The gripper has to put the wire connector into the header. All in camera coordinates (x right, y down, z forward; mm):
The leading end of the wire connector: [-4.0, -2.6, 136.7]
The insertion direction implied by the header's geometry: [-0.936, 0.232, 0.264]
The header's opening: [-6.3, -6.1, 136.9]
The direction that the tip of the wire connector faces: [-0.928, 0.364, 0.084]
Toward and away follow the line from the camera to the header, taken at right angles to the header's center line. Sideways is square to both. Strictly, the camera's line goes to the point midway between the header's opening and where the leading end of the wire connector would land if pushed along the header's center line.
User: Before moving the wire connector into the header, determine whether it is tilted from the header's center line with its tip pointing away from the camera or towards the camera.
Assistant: Towards
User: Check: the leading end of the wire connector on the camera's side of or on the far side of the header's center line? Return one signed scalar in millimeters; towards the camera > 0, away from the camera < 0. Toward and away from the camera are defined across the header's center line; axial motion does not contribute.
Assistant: 0.0
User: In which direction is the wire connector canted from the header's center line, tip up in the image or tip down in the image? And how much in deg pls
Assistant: Down, 7°
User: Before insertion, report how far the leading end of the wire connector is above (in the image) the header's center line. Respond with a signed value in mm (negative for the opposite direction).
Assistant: -3.9
